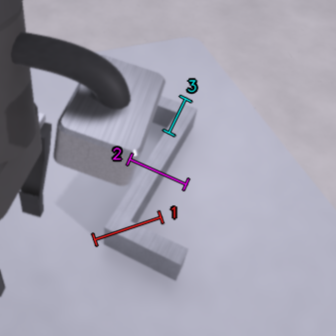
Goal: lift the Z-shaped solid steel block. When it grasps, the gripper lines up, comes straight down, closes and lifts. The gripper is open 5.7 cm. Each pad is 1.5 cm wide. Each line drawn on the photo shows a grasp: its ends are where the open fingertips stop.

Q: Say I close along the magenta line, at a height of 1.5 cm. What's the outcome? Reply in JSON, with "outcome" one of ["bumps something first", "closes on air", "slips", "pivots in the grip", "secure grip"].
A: {"outcome": "secure grip"}
